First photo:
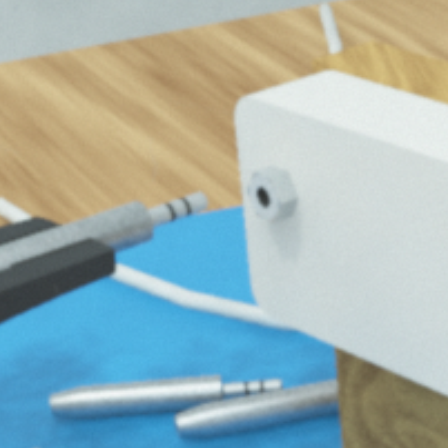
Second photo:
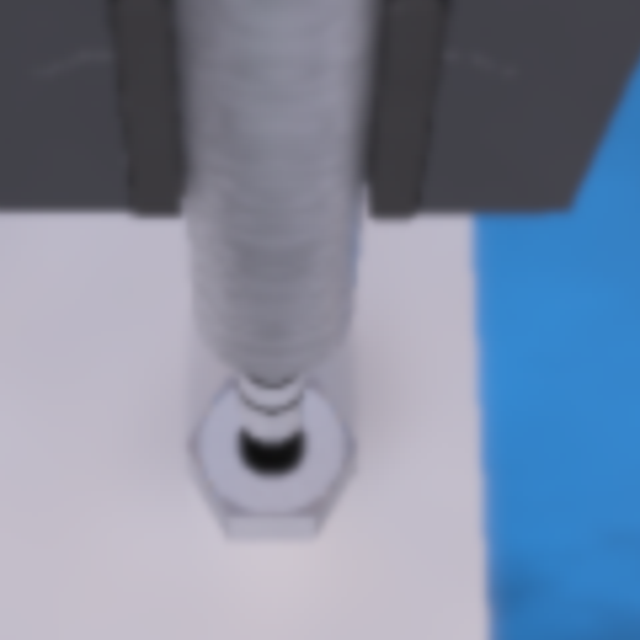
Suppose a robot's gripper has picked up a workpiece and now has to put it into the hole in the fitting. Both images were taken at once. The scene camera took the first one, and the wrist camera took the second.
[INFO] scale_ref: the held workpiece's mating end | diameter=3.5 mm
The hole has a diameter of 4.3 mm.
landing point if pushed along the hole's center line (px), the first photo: [262, 180]
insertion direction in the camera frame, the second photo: [0.00, 0.40, 0.92]
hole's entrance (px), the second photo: [272, 444]
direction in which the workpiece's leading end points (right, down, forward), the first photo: [0.76, -0.35, 0.55]
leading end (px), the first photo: [203, 200]
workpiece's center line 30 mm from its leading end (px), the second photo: [275, 143]
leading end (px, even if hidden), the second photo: [271, 413]
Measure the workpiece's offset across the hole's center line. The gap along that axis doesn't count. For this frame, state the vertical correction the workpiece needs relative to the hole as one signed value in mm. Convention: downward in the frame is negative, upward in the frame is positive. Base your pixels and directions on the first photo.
-3 mm
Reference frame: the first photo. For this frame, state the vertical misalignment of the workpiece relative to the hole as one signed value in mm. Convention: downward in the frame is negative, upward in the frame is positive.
+3 mm
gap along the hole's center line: 14 mm
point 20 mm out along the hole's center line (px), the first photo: [177, 227]
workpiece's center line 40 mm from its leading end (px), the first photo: [19, 263]
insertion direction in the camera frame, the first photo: [0.76, -0.35, 0.55]
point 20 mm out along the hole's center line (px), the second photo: [274, 306]
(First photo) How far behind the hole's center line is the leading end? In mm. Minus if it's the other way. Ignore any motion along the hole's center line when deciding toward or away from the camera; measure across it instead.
-2
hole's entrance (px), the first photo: [263, 197]
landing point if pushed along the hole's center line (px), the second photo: [269, 498]
